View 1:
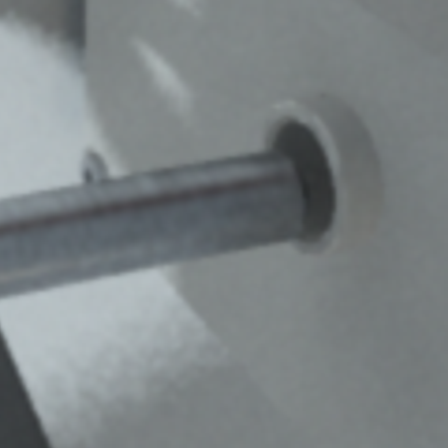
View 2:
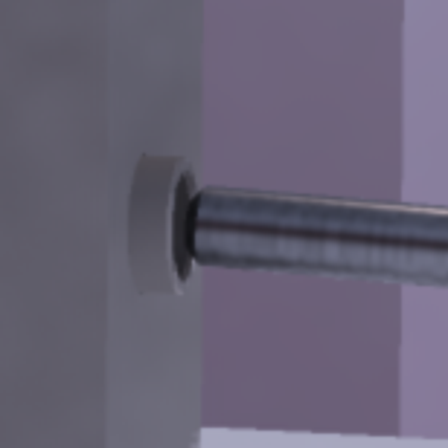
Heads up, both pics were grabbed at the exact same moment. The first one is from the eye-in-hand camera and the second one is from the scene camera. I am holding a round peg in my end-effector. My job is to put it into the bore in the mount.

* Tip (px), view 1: x=294, y=193
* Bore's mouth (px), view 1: x=298, y=180
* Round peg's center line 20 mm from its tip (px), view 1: x=121, y=225
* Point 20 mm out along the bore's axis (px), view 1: x=130, y=219
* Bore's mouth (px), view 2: x=184, y=225
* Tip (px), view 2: x=190, y=224
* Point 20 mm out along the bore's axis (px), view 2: x=353, y=229
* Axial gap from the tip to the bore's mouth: 0.3 mm
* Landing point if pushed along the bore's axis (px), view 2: x=187, y=224
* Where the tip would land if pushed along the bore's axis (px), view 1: x=297, y=192

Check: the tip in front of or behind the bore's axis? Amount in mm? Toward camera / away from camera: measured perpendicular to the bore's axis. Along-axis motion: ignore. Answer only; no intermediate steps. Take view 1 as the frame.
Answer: 0.8 mm behind

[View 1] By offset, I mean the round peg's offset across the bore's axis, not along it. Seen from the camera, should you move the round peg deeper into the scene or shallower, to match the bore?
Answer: Shallower

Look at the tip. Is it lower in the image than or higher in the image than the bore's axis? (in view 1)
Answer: Lower

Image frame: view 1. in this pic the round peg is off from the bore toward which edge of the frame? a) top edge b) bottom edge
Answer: b

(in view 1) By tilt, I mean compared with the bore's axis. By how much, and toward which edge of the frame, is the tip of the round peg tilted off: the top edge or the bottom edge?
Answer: 2.2° toward the bottom edge

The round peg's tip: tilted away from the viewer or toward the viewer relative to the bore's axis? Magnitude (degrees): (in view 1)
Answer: 2.9° toward

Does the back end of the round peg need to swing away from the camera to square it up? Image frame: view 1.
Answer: No

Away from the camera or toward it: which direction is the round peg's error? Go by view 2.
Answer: Away from the camera.

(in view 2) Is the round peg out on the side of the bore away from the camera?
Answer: Yes
